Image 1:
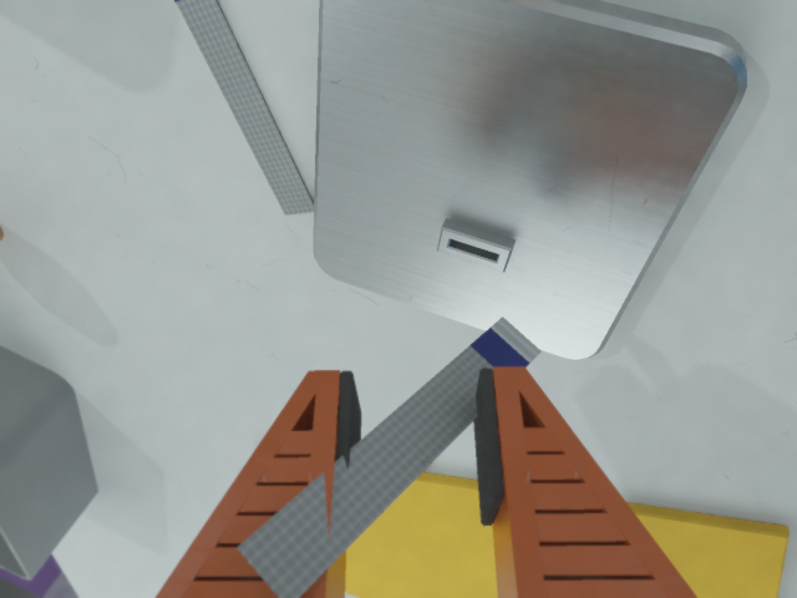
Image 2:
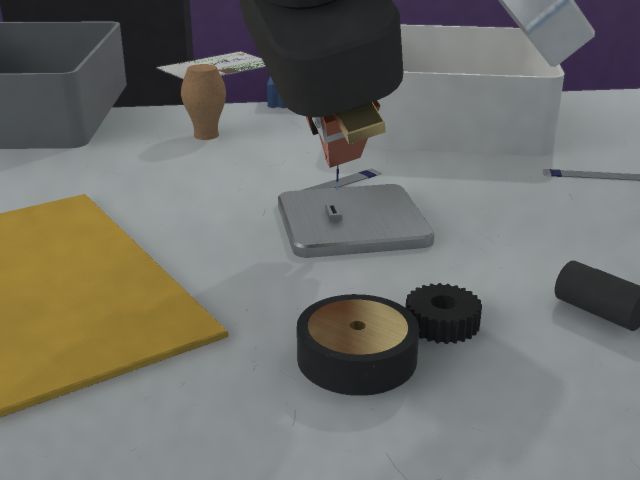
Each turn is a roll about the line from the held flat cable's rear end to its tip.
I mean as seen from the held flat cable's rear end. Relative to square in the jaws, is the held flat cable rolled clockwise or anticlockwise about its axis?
clockwise

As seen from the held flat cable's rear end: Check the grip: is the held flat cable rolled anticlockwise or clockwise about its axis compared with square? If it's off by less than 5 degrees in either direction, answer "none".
clockwise

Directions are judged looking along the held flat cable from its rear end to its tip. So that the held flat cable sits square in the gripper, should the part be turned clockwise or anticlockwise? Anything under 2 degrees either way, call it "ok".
anticlockwise
